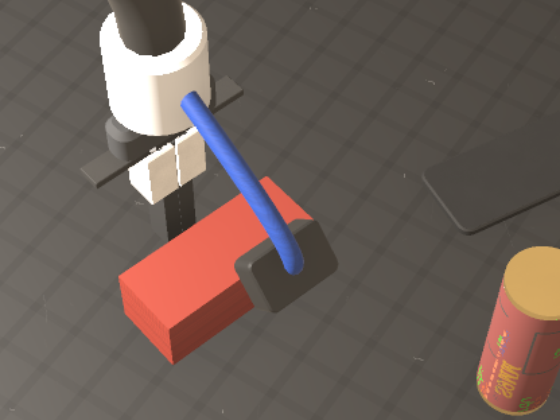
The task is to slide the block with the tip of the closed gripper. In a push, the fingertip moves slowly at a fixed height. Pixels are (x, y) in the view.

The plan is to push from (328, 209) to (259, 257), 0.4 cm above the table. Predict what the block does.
It slides along with almost no turn.
